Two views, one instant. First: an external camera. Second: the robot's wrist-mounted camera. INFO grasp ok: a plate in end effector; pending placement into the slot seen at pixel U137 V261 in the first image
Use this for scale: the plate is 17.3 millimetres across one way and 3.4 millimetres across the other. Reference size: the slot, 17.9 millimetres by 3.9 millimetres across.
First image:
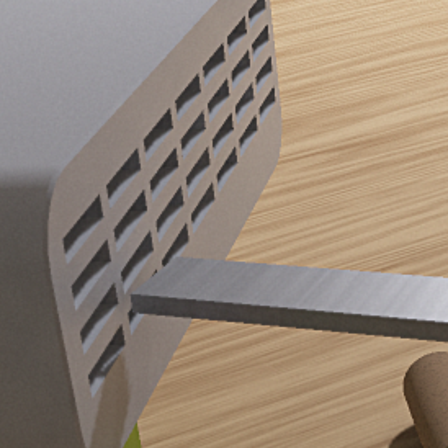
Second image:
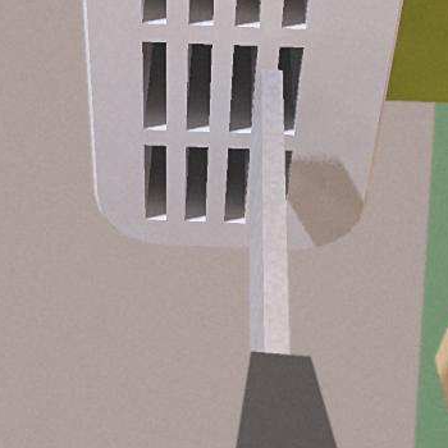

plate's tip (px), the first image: (154, 283)
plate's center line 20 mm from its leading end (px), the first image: (264, 293)
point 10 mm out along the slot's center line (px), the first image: (195, 260)
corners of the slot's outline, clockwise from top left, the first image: (150, 229), (153, 250), (124, 294), (120, 272)
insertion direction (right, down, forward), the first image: [-0.98, -0.01, 0.17]
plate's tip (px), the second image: (265, 105)
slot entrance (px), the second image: (243, 90)
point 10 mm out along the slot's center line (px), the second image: (242, 127)
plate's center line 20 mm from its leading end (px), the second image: (266, 200)
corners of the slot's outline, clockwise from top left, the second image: (233, 44), (258, 45), (251, 133), (228, 132)
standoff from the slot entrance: 2.6 mm
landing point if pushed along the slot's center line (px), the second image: (265, 96)
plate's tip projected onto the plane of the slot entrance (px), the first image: (139, 284)

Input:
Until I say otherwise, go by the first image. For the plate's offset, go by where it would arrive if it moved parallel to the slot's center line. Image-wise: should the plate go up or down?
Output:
Up

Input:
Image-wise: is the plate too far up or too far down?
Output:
Too far down

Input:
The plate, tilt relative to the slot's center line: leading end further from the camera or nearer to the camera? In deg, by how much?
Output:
9 deg further

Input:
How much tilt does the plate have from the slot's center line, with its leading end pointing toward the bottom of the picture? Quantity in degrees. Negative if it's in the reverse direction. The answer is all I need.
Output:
-5

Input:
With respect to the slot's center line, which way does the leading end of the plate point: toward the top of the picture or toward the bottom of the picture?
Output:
up

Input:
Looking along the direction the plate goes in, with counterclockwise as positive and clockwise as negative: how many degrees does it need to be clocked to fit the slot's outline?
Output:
3°

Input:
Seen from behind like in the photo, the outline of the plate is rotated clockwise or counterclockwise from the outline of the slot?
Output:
clockwise

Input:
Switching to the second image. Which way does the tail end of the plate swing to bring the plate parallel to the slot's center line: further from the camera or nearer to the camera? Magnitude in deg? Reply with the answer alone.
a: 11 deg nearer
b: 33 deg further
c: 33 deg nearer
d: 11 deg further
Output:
a
